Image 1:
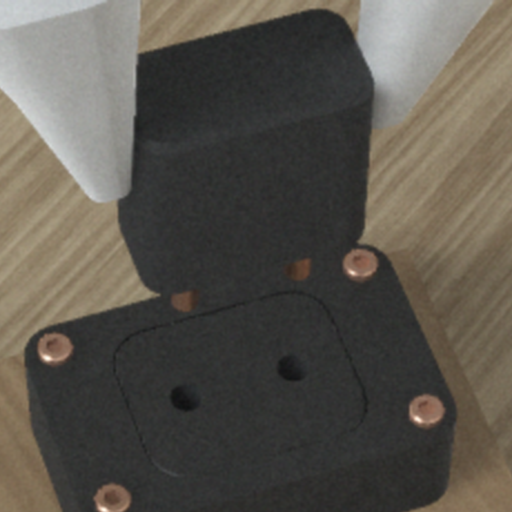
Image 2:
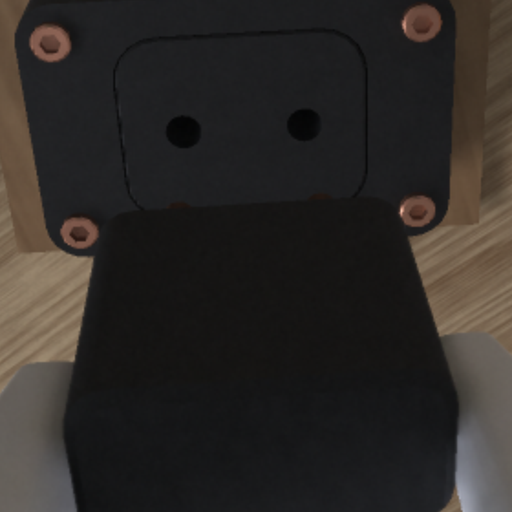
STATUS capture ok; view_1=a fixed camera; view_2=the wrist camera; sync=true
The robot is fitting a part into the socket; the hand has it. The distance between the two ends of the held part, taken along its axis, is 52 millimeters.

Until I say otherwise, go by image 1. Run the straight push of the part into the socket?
Yes. It's lined up and straight, so push it straight in.
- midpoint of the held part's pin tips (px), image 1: (241, 286)
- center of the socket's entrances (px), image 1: (240, 382)
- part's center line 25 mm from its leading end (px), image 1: (242, 190)
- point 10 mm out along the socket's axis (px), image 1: (240, 348)
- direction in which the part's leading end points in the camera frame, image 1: [-0.02, 0.49, 0.87]
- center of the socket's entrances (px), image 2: (244, 128)
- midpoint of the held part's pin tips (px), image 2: (250, 209)
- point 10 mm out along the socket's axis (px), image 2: (246, 155)
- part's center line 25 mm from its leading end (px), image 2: (256, 311)
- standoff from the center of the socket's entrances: 27.1 mm
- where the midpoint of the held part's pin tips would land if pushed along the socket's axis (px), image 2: (244, 128)
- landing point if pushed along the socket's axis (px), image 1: (240, 382)
